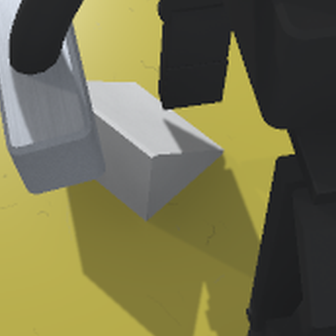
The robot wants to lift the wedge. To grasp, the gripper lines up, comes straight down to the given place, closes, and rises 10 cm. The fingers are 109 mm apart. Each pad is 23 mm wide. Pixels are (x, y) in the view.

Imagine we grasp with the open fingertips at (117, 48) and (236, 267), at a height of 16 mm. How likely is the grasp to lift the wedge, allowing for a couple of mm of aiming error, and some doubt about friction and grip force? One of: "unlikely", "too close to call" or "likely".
likely
